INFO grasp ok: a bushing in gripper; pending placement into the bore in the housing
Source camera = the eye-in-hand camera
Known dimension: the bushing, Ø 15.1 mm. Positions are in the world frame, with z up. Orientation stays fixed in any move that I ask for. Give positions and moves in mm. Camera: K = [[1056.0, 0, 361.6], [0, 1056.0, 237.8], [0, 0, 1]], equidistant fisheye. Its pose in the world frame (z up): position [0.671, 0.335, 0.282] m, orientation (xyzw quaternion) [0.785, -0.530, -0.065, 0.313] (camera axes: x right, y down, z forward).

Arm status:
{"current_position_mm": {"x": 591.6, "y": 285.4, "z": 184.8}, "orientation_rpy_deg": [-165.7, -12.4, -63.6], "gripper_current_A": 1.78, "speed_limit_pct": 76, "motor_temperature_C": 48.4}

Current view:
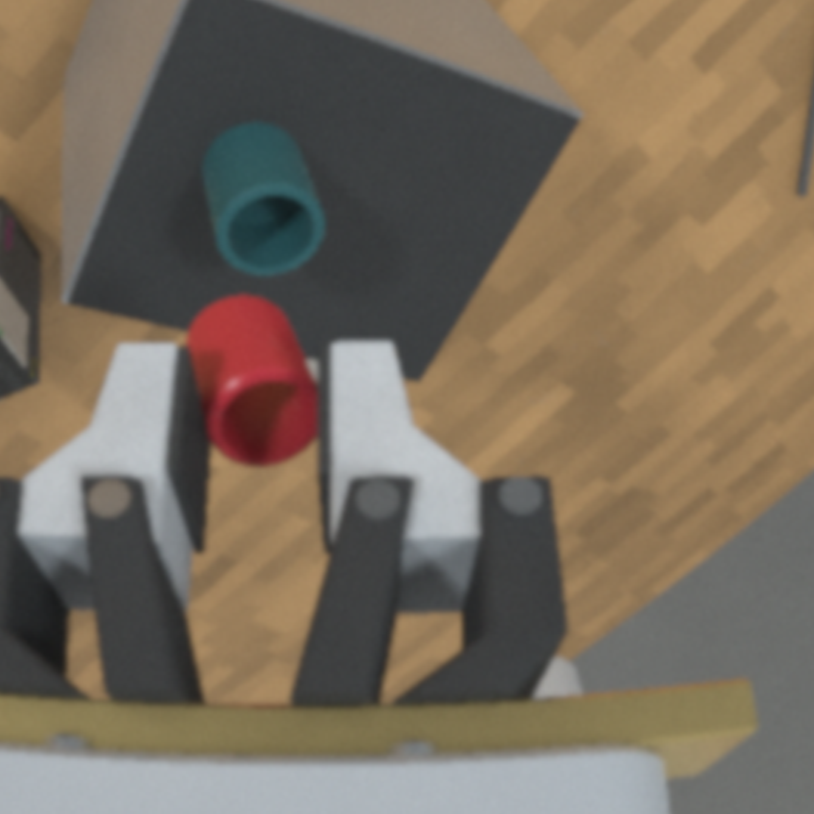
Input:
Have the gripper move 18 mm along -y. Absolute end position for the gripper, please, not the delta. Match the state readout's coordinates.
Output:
{"x": 591.6, "y": 267.4, "z": 184.8}
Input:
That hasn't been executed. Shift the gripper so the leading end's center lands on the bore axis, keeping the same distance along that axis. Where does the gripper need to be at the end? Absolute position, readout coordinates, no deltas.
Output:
{"x": 588.5, "y": 272.3, "z": 184.8}
